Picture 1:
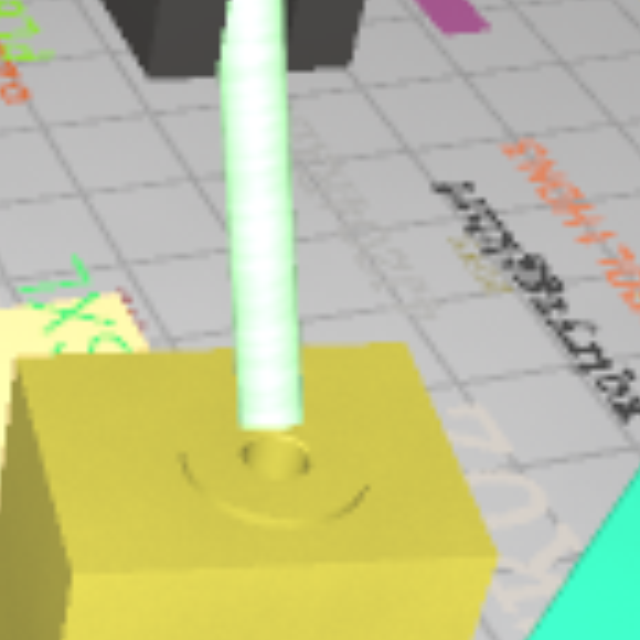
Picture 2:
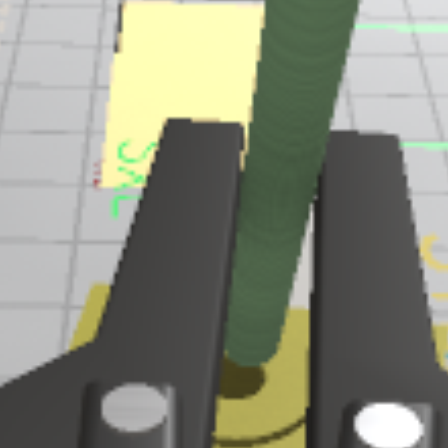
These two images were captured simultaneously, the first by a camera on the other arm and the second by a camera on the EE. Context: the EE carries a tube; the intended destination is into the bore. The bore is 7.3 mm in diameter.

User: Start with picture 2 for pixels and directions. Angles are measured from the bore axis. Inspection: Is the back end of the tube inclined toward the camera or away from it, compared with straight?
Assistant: The back end is inclined 30.7° toward the camera.
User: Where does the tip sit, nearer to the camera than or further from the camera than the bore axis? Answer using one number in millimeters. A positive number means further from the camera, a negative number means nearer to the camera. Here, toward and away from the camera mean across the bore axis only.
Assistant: 0.6
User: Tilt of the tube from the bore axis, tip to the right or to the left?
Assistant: left
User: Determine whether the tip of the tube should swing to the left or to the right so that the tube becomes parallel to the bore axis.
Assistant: right
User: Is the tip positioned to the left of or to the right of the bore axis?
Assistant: right
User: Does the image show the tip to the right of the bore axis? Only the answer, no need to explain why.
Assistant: yes
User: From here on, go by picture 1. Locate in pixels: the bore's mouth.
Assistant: (276, 455)
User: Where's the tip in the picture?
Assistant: (271, 421)
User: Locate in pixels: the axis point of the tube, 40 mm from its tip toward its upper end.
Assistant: (250, 42)
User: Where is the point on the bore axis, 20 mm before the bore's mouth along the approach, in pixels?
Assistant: (309, 310)
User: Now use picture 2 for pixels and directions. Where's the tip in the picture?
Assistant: (250, 338)
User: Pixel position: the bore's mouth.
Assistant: (233, 376)
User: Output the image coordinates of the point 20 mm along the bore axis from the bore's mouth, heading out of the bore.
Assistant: (241, 240)
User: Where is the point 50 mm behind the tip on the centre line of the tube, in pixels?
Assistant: (284, 152)
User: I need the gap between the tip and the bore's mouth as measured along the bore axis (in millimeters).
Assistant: 5.5 mm
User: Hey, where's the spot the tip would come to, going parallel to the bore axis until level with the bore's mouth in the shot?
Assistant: (248, 374)
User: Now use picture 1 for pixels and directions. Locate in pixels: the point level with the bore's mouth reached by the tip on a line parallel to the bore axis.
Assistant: (262, 460)
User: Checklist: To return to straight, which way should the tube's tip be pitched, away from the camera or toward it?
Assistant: The tip should be pitched 27.0° away from the camera.
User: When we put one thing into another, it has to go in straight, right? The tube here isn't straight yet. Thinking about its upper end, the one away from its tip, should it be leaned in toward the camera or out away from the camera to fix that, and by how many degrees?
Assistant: In toward the camera, 27.0 degrees.
